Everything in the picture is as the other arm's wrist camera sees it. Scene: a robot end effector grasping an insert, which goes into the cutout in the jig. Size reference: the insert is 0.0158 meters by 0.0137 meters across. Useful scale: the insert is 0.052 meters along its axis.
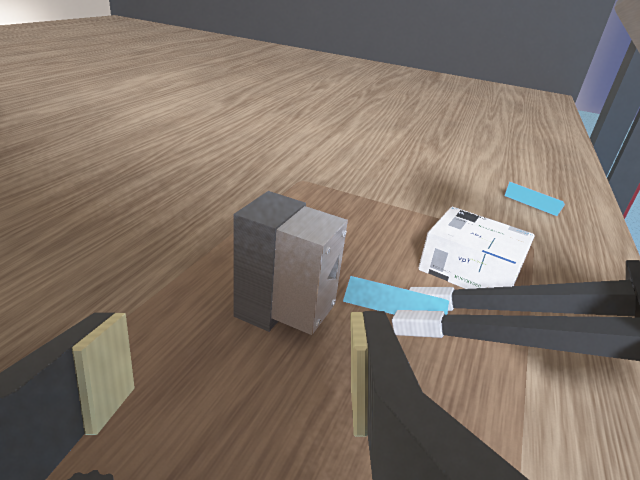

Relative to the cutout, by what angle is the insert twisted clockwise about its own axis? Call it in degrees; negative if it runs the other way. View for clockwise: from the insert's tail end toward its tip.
5
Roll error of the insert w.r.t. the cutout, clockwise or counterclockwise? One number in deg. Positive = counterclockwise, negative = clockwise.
-5
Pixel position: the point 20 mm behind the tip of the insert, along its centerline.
[383, 301]
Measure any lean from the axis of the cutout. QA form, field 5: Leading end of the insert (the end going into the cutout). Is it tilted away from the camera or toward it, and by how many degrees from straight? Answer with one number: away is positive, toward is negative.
-8°
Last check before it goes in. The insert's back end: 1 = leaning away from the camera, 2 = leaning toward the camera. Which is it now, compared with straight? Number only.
1
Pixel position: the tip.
[346, 292]
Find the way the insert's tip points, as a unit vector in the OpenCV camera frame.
[-0.96, -0.22, 0.19]
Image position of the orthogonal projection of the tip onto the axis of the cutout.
[353, 277]
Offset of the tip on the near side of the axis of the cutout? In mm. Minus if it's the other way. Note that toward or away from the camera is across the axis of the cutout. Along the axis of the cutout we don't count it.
2.2
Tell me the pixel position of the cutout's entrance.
[334, 270]
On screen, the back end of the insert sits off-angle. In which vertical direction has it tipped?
Up
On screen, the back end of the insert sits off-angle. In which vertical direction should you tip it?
Down
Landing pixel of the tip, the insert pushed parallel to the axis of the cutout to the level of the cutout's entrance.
[327, 285]
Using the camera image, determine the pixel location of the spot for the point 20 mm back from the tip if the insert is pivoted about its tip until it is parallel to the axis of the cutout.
[381, 305]
